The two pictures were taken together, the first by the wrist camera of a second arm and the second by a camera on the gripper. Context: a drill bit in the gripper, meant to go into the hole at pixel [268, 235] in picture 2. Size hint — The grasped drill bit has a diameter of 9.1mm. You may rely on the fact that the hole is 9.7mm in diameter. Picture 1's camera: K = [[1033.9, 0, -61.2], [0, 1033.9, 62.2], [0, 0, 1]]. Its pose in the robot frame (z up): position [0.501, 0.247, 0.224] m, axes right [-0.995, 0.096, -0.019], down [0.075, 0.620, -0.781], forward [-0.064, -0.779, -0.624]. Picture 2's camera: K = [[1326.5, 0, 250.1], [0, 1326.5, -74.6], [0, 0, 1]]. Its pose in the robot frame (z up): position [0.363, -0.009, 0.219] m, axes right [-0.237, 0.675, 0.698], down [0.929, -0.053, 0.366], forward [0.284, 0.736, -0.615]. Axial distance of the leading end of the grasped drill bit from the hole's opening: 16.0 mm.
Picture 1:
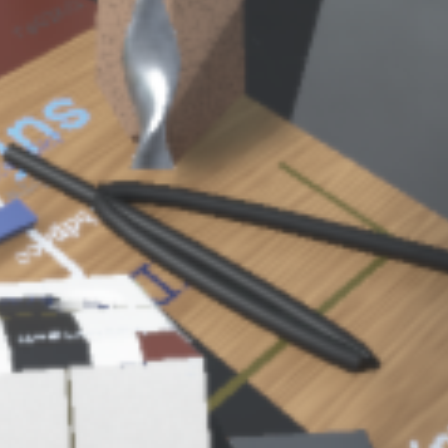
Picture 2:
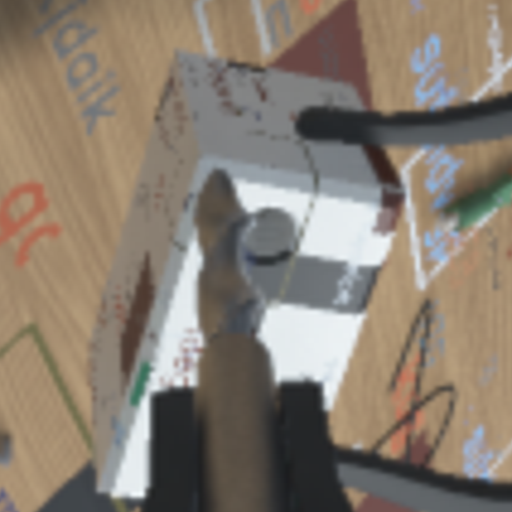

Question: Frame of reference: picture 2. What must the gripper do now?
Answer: Swing the drill bit's back end 4° to the right and 8° away from the viewer, pivoting on its leading end. Move the drill bit 5.0 mm to the right and 19.7 mm away from the viewer. Then push it straight in.
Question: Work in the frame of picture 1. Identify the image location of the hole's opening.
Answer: (82, 299)
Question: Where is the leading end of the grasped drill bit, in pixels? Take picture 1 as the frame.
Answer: (152, 169)
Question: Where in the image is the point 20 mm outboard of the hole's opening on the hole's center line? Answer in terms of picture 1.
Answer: (72, 162)
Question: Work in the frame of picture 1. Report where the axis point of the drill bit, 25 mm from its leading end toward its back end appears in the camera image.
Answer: (150, 12)
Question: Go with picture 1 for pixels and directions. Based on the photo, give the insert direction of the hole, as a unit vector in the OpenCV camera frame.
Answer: [0.07, 1.00, 0.03]
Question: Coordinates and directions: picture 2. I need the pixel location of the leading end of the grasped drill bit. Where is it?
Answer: (224, 194)
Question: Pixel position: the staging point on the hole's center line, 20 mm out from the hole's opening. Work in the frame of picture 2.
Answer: (289, 305)
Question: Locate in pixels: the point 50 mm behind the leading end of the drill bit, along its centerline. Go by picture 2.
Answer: (235, 374)
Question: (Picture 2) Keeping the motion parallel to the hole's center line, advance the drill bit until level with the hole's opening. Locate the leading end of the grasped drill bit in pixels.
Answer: (210, 144)
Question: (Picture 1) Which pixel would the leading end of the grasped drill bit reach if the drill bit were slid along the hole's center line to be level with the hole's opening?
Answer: (159, 269)
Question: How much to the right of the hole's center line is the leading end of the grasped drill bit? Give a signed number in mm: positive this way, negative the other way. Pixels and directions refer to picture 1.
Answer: 11.8
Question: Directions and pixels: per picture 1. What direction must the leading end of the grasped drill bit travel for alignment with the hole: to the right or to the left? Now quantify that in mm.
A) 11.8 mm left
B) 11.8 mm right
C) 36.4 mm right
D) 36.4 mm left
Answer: A
